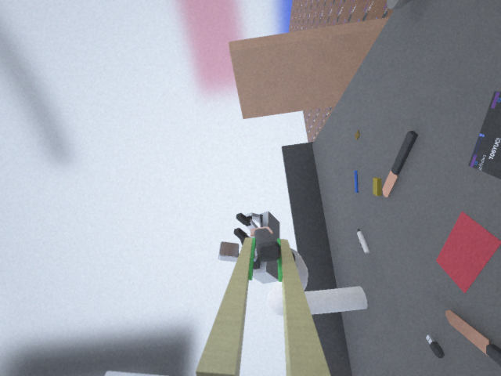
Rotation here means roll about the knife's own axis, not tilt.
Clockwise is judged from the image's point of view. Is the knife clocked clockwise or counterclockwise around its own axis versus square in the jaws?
Counterclockwise
